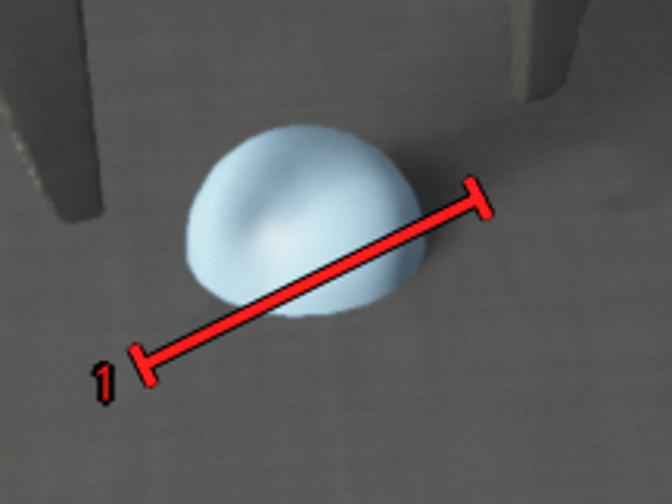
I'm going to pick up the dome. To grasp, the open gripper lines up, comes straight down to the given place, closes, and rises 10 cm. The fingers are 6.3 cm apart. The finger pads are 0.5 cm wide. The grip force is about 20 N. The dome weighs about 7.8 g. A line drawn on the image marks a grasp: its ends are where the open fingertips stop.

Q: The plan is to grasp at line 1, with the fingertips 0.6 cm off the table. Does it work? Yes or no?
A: No
